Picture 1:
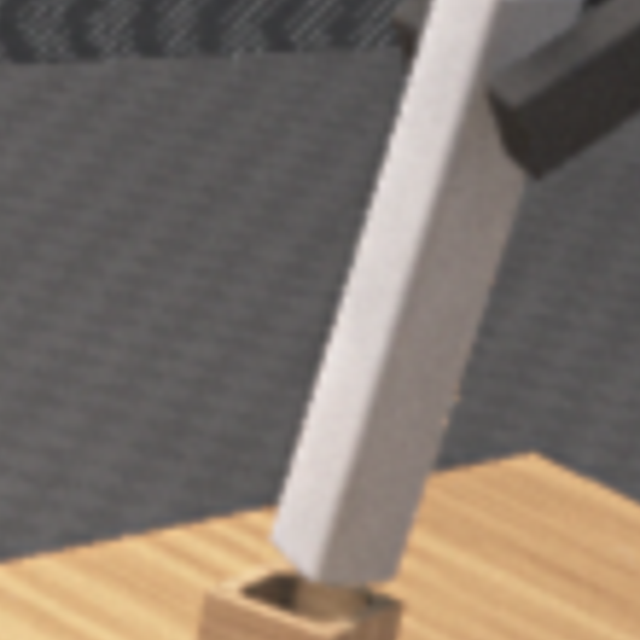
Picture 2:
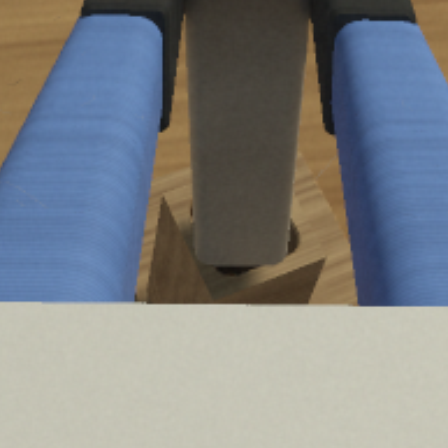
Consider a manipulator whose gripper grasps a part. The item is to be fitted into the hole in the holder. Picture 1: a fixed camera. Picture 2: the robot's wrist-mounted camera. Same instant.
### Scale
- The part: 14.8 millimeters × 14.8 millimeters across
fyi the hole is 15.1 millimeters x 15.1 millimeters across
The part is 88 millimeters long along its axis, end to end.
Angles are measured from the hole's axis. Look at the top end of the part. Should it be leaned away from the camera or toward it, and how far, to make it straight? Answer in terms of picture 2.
Away from the camera, 3.9 degrees
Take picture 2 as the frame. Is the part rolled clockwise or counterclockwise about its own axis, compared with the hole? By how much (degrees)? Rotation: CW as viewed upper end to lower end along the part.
clockwise, 25.7°
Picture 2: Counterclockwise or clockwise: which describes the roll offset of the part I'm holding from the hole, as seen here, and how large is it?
Clockwise, 25.7°.
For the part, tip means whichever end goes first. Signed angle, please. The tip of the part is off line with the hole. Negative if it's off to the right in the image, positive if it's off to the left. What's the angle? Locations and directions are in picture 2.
-5.7°
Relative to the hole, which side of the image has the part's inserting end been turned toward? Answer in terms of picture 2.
Right
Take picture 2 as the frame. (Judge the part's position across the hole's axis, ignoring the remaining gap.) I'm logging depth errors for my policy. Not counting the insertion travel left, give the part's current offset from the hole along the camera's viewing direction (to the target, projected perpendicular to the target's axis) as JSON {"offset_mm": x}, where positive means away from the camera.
{"offset_mm": -2.8}
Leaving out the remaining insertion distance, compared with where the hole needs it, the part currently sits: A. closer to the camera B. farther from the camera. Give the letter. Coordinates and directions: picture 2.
A
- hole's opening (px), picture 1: (305, 595)
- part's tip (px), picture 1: (332, 562)
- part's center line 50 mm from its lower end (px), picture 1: (434, 238)
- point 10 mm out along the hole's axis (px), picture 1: (317, 530)
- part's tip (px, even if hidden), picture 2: (241, 224)
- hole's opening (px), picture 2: (244, 225)
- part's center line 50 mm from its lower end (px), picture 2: (245, 65)
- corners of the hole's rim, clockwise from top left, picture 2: (184, 202), (265, 173), (304, 248), (222, 280)
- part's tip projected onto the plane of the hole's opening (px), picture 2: (237, 239)
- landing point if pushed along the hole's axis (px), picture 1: (325, 597)
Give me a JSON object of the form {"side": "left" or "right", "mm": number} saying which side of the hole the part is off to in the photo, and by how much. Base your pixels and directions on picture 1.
{"side": "right", "mm": 2.8}
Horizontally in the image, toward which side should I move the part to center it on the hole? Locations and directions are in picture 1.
The left.
